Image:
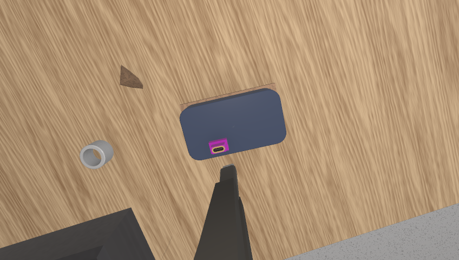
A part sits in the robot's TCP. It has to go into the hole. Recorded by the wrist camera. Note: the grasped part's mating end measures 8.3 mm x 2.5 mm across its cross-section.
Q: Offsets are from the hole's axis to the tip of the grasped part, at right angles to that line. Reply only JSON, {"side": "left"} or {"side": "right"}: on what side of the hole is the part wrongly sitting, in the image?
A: {"side": "right"}

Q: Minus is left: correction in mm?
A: -8.6 mm
